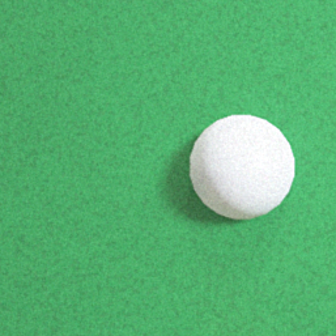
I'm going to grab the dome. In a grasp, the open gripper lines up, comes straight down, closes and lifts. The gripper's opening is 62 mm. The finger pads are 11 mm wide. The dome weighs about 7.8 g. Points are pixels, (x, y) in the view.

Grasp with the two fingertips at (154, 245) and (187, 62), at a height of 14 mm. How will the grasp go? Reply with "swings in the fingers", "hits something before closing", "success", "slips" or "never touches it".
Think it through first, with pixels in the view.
Way in: clear.
Between the pads: nothing. They close 5 mm to the side of it.
Answer: never touches it
